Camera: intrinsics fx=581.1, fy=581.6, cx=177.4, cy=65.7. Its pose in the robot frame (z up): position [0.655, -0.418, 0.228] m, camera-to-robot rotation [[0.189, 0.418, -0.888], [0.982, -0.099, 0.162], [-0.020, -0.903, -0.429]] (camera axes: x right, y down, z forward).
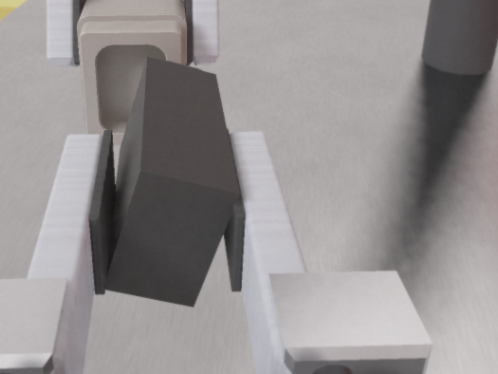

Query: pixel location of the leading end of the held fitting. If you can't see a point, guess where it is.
(166, 99)
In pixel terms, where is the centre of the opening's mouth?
(132, 91)
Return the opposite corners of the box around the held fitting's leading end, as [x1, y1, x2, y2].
[129, 56, 204, 139]
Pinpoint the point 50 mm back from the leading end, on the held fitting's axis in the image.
(168, 237)
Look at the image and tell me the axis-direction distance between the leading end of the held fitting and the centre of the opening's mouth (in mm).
4.3 mm
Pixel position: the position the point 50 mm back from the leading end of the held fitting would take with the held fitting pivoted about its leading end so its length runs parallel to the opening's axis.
(168, 237)
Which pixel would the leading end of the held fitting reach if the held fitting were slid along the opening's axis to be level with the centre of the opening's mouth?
(166, 92)
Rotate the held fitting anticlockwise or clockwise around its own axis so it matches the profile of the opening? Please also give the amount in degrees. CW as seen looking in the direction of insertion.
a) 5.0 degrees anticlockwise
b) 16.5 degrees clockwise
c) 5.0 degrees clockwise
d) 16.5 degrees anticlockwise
d
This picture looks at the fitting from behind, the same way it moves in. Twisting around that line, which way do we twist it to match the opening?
Counterclockwise.
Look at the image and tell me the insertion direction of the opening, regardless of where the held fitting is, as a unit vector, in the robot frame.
[-0.99, 0.16, -0.02]
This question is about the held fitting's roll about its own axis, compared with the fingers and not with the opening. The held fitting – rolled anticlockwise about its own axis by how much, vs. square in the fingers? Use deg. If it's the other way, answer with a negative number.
-16.5
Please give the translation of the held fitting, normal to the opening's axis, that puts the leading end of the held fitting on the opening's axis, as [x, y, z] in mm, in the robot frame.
[-1.4, -8.4, 0.5]
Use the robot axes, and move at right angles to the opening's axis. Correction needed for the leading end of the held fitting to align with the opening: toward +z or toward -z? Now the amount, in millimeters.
+z, 0.5 mm
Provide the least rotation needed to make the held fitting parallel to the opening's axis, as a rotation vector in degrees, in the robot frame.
[0, 0, 0]
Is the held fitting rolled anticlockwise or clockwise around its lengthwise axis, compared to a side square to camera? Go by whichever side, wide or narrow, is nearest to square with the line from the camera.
clockwise
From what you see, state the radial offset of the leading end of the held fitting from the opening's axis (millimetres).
8.5 mm
